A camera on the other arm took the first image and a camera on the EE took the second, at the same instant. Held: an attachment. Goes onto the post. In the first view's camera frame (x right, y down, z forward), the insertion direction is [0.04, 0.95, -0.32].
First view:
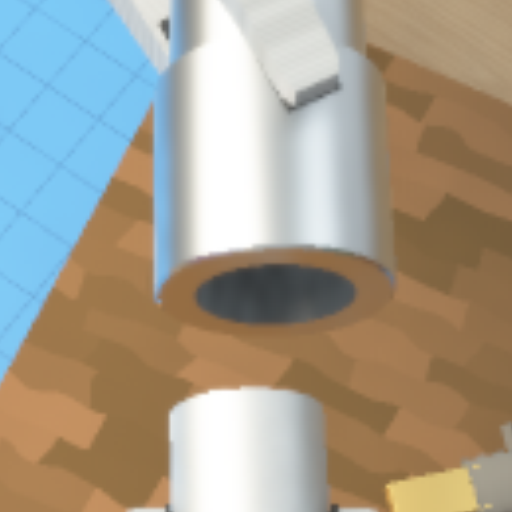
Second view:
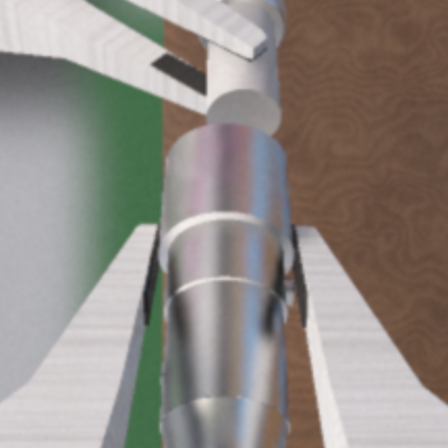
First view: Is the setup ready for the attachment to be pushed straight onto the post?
No. Move the attachment 2.9 mm to the left and 2.8 mm away from the viewer. Then guide it straight on.
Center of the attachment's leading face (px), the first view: [275, 296]
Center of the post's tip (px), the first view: [246, 413]
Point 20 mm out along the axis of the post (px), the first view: [238, 201]
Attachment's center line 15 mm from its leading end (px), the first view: [270, 139]
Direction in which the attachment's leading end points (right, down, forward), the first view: [0.02, 0.95, -0.32]
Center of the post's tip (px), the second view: [243, 117]
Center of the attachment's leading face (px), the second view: [226, 166]
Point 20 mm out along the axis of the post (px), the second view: [245, 201]
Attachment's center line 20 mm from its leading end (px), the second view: [225, 260]
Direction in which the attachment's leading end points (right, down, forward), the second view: [0.01, -0.70, 0.72]
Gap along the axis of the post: 9.6 mm
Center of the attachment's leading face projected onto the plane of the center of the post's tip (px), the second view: [226, 129]
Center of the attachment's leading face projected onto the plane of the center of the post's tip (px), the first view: [280, 401]
